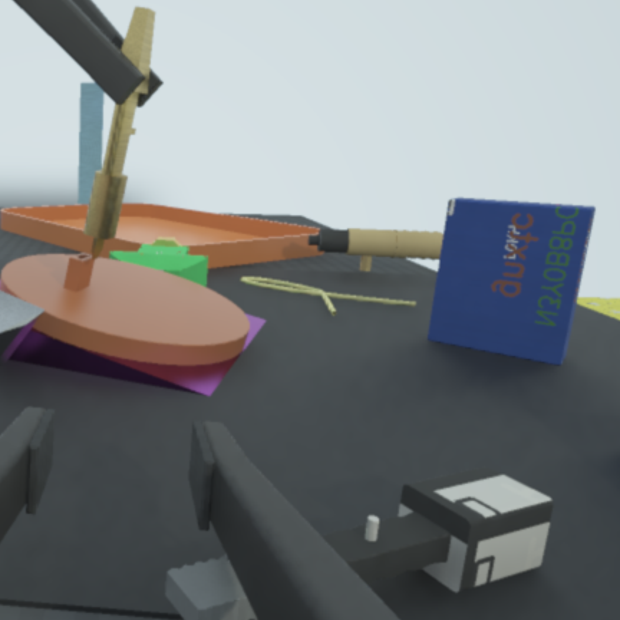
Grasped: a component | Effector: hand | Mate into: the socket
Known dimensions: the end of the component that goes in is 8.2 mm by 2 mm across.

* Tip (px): (94, 259)
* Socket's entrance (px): (82, 256)
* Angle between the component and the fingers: 57°
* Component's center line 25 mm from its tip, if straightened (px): (107, 198)
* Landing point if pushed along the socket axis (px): (93, 263)
